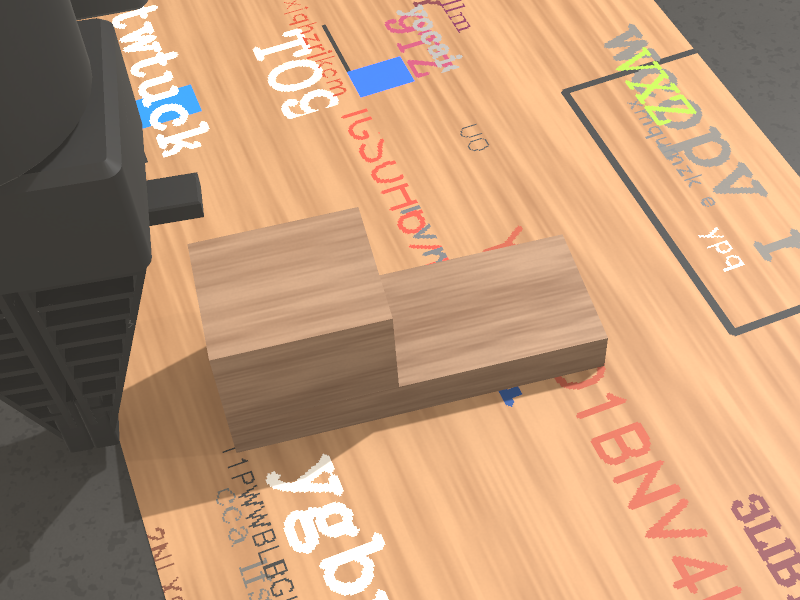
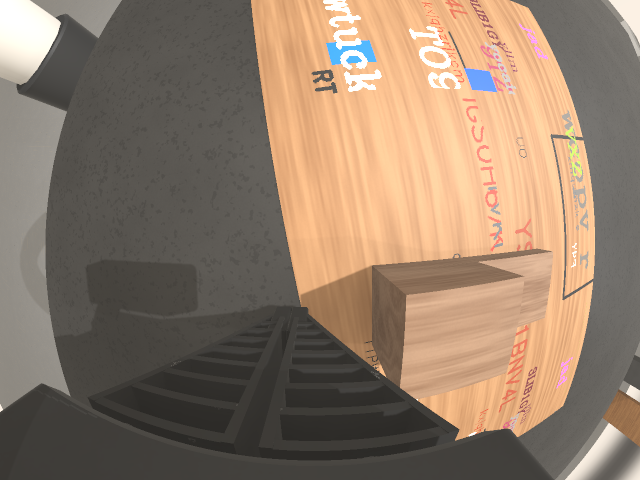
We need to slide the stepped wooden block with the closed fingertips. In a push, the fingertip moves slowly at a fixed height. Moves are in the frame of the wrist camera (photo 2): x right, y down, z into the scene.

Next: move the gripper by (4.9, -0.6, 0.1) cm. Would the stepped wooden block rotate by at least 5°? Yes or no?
No
